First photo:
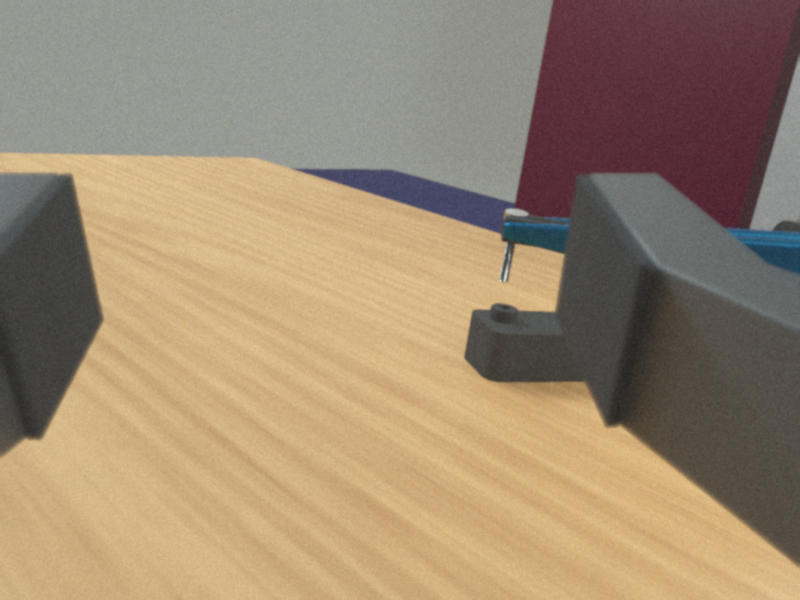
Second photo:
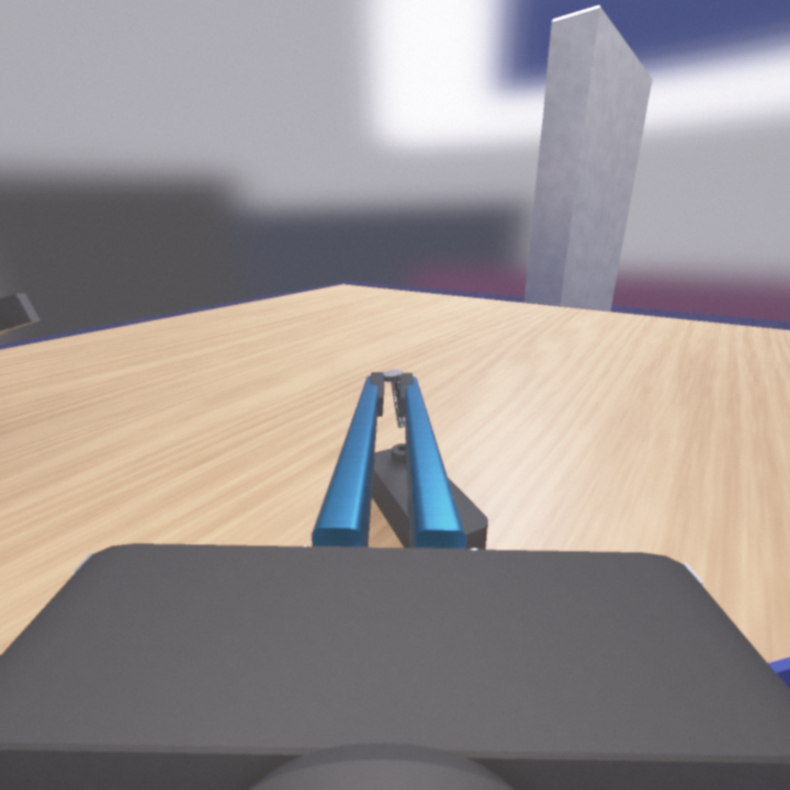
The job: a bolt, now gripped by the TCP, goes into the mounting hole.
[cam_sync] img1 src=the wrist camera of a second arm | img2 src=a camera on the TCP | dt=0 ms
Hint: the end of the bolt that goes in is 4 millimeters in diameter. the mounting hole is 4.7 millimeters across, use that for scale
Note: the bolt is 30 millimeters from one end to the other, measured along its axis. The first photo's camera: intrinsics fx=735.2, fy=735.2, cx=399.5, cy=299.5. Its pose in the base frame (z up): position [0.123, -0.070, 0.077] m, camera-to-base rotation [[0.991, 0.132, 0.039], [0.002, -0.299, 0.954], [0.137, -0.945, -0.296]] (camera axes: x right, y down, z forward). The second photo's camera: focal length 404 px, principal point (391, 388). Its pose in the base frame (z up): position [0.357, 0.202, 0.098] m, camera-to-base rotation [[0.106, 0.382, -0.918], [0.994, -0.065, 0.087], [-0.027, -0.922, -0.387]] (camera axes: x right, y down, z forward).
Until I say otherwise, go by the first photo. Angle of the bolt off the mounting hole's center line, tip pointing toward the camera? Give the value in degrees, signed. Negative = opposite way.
-7

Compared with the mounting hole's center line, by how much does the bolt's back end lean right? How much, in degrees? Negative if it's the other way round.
0
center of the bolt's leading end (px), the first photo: (503, 280)
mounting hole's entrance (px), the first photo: (504, 307)
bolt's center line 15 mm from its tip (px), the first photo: (510, 246)
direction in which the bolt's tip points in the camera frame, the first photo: [-0.12, 0.91, 0.40]
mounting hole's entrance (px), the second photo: (402, 448)
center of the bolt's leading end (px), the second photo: (401, 426)
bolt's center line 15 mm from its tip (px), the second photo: (397, 400)
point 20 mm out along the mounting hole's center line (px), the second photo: (401, 413)
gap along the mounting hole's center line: 11.2 mm
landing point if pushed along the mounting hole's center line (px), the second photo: (401, 445)
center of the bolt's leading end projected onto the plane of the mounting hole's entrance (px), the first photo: (498, 306)
